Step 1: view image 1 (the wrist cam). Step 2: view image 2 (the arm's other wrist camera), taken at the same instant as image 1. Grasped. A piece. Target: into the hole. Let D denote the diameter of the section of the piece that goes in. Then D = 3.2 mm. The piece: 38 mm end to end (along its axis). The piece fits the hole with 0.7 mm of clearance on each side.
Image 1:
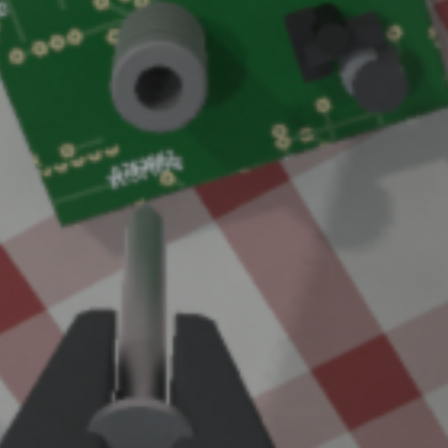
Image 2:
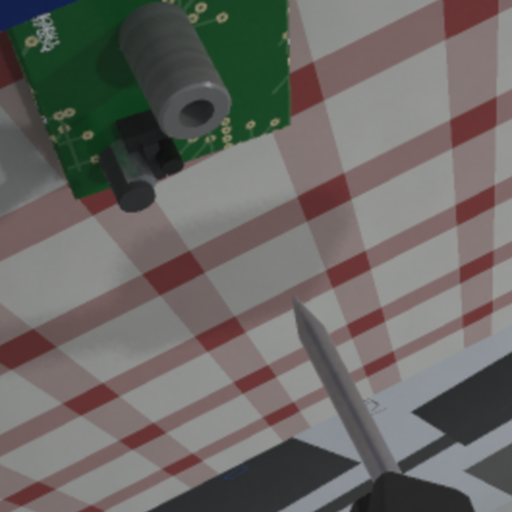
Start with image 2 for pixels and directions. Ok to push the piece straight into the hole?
Yes. It's lined up and straight, so slide it straight in.
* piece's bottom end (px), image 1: [146, 205]
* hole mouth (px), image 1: [158, 88]
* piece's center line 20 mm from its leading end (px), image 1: [143, 318]
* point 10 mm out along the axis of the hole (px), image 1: [157, 124]
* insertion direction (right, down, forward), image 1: [0.04, -0.41, 0.91]
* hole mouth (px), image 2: [196, 114]
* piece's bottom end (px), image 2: [293, 297]
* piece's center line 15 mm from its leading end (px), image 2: [351, 407]
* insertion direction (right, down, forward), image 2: [-0.45, -0.85, 0.28]
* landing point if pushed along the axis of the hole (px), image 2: [197, 110]
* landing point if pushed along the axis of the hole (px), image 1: [153, 88]
